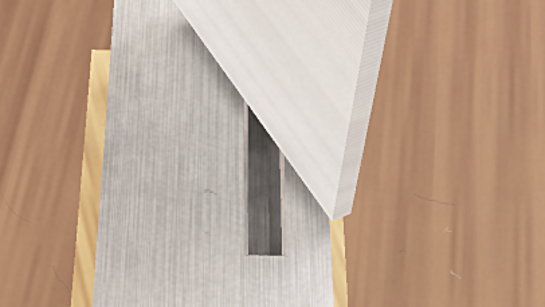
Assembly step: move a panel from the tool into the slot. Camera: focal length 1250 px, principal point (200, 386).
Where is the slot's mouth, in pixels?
(263, 117)
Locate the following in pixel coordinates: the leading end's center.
(257, 102)
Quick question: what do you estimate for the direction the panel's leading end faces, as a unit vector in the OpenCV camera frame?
[-0.02, 0.51, 0.86]
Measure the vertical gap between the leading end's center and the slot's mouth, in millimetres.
2.0
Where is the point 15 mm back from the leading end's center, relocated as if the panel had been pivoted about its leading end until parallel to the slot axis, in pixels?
(263, 31)
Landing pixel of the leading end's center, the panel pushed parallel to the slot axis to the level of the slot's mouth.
(256, 111)
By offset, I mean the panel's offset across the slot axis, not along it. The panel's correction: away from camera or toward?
Toward the camera.
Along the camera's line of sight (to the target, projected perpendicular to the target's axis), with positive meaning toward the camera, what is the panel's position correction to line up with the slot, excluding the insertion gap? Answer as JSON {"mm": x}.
{"mm": 1.2}
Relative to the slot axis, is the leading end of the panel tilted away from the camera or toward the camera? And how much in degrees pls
0.0 degrees
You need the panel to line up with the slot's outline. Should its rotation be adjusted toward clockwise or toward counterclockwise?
It should be adjusted toward clockwise.
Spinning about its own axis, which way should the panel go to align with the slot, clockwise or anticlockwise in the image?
It should go clockwise.
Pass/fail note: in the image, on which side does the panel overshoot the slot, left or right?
Left
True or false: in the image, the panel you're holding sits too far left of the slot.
True
